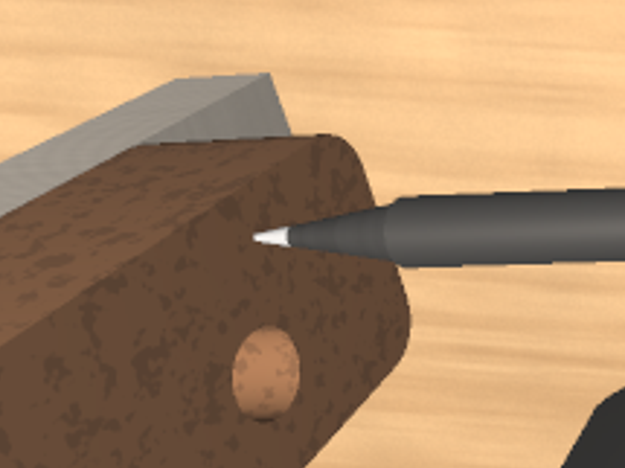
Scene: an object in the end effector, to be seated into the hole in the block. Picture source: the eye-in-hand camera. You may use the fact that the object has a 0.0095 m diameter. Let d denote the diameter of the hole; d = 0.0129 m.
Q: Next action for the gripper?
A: Shift the object 18.4 mm down in the image and 3.6 mm away from the camera. Then guide it straight in.

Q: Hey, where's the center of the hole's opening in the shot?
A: (267, 374)

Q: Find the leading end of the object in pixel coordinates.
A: (256, 237)

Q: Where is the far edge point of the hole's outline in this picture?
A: (299, 370)

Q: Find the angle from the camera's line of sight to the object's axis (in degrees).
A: 53

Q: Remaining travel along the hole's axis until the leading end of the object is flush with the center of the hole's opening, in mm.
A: 1.2 mm

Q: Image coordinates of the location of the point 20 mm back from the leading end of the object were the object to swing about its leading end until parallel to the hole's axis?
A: (398, 231)

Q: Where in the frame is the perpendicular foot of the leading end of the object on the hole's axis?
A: (276, 374)

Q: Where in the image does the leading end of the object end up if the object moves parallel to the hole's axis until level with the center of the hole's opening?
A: (247, 237)
